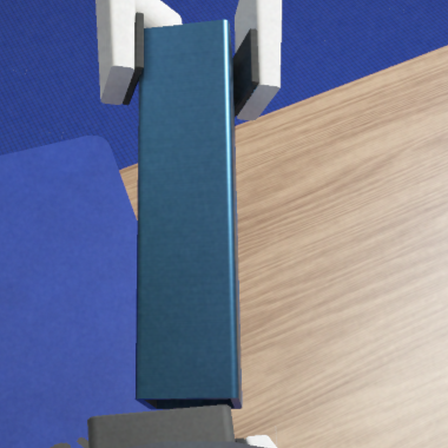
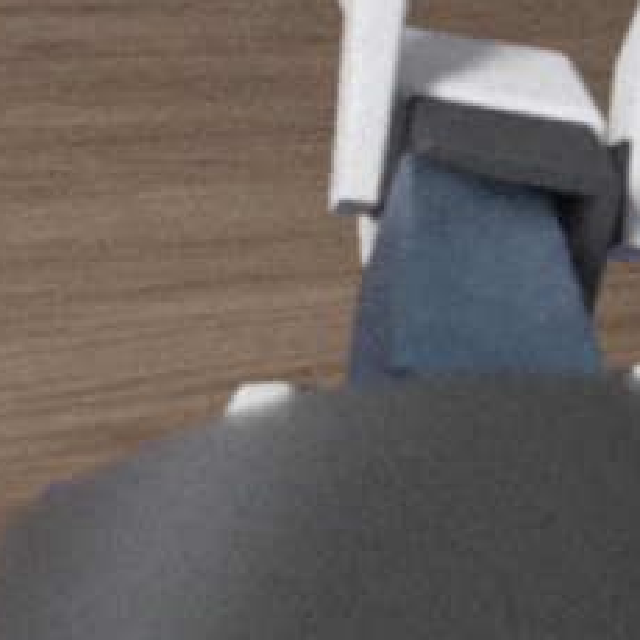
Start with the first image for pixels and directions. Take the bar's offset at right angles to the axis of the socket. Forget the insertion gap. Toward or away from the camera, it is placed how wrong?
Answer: Too much toward the camera
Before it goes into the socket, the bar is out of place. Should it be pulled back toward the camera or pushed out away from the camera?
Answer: Pushed out
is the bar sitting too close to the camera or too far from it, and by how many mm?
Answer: too close to the camera, 1.5 mm
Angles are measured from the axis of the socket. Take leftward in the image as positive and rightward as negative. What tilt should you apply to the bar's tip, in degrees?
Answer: -6°
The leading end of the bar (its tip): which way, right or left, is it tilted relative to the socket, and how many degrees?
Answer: Left, 6°
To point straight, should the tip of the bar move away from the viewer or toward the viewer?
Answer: toward
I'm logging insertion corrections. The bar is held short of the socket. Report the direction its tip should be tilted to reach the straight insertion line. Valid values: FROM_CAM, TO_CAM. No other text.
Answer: TO_CAM
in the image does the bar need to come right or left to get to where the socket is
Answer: left
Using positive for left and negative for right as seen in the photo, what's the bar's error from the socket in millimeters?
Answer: -6.8 mm
